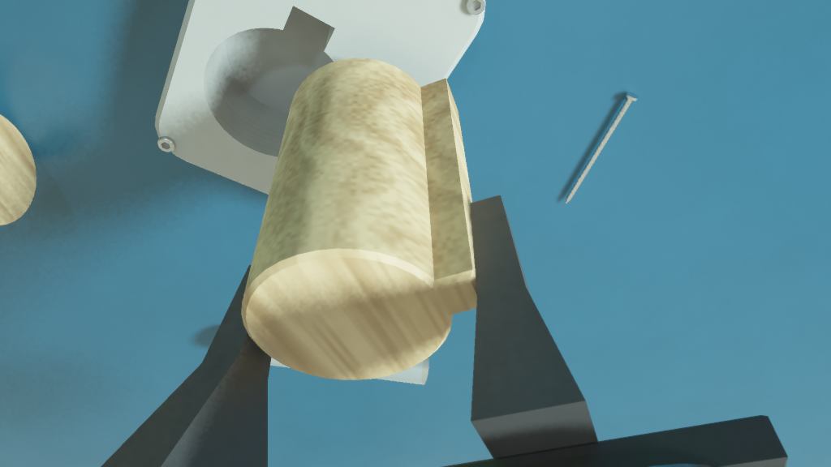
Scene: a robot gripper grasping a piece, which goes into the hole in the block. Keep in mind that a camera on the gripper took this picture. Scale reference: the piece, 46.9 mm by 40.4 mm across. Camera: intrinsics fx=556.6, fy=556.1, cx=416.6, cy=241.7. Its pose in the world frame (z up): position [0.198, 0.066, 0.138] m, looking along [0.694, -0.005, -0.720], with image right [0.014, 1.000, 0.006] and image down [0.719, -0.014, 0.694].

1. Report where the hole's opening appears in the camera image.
x=277, y=98

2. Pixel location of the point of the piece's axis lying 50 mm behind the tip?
x=353, y=247

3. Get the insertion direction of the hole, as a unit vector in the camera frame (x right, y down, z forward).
[-0.01, -0.69, 0.72]

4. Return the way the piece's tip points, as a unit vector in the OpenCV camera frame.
[-0.03, -0.70, 0.71]

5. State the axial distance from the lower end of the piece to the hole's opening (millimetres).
8 mm

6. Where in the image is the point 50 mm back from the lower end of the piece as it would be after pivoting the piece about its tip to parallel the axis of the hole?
x=347, y=246

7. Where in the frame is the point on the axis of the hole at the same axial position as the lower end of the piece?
x=272, y=113

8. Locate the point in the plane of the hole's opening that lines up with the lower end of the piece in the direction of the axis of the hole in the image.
x=364, y=107

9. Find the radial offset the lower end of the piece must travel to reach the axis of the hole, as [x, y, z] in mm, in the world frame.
[-3.5, -25.0, 0.0]

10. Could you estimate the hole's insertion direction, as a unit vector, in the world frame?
[0.00, 0.00, -1.00]

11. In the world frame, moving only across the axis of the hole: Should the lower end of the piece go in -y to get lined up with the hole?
yes

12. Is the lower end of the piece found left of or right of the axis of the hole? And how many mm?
right, 25 mm

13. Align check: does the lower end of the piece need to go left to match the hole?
yes

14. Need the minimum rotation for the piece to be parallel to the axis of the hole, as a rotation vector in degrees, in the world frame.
[1, 0, 0]

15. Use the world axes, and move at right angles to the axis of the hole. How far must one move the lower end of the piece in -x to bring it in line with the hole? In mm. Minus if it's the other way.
4

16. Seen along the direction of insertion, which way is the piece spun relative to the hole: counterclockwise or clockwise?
It's spun clockwise.

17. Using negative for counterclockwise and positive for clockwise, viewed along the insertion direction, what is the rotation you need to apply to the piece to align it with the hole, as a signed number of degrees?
-39.5°

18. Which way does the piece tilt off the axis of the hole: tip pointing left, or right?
left

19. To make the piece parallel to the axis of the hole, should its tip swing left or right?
right
